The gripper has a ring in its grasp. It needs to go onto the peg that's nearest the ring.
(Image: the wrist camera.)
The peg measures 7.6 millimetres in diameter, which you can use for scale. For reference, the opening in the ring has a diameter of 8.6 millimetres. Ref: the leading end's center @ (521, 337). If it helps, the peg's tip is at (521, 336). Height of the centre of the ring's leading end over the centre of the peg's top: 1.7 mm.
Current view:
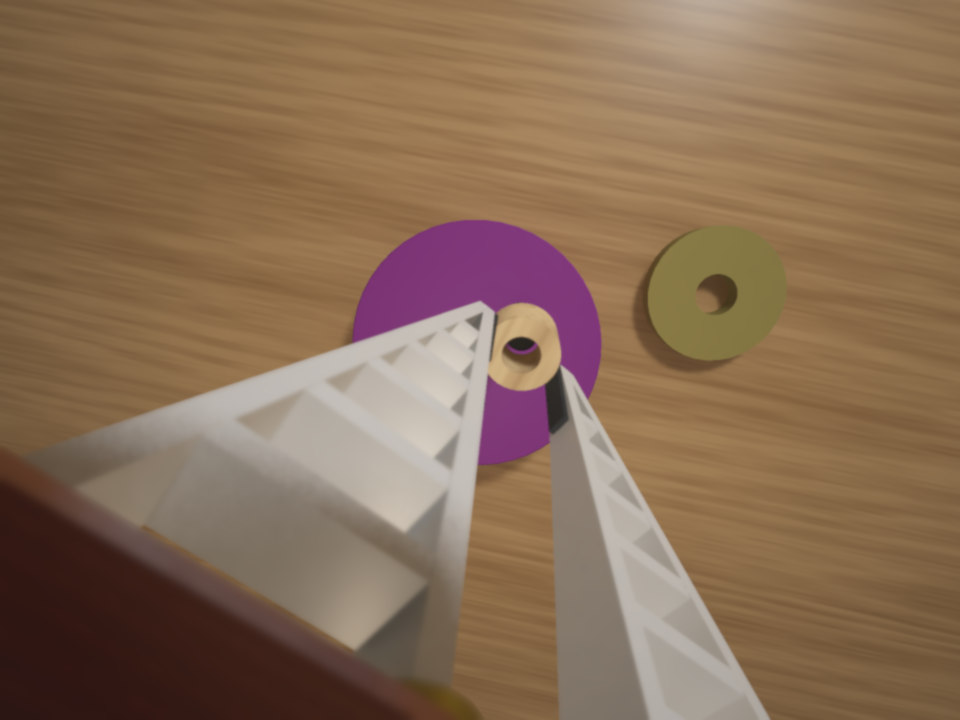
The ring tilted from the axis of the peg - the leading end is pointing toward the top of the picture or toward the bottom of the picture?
Up
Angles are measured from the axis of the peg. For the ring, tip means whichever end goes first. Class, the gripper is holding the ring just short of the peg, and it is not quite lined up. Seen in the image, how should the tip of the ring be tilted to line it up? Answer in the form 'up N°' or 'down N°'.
down 11°
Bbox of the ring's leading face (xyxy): [485, 302, 557, 369]
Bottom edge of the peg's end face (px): (521, 348)
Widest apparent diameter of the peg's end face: 25 px
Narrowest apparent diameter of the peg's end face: 24 px
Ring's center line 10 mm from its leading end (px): (521, 353)
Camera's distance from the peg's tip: 11.9 cm
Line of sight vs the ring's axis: 20°
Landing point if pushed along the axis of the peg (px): (521, 336)
